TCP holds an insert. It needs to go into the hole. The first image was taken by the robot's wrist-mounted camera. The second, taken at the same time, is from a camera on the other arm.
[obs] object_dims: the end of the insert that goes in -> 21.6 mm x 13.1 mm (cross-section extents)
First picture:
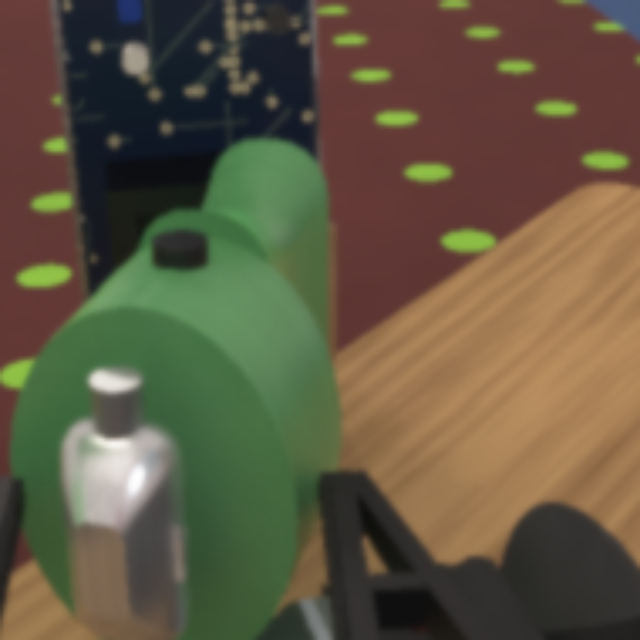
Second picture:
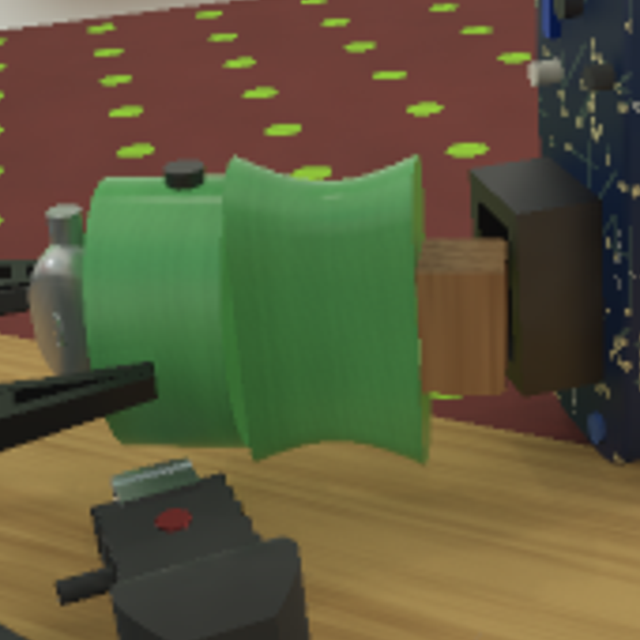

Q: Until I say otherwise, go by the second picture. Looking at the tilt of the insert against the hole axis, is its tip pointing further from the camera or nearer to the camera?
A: Nearer
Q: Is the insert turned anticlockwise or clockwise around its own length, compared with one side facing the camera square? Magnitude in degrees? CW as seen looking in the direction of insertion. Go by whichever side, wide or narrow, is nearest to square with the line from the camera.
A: Clockwise, 27°
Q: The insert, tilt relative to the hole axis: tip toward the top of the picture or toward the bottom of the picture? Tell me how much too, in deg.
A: Down, 10°
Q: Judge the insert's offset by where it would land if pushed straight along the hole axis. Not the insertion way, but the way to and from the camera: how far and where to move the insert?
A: 13.6 mm farther from the camera
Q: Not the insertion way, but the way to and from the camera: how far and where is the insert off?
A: 13.6 mm too close to the camera
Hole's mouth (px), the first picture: (196, 286)
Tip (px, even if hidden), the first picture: (295, 284)
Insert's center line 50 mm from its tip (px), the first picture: (189, 442)
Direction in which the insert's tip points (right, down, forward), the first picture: [0.27, -0.41, 0.87]
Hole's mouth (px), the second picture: (495, 281)
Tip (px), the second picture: (506, 316)
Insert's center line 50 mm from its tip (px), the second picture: (203, 314)
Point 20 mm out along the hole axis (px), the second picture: (382, 301)
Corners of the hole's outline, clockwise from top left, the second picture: (477, 198), (508, 230), (514, 365), (483, 327)
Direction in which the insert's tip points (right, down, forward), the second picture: [0.99, 0.01, -0.13]
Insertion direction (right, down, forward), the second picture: [0.97, -0.18, 0.19]
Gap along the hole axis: 0.33 cm
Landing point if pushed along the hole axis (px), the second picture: (525, 313)
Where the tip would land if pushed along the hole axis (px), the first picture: (293, 276)
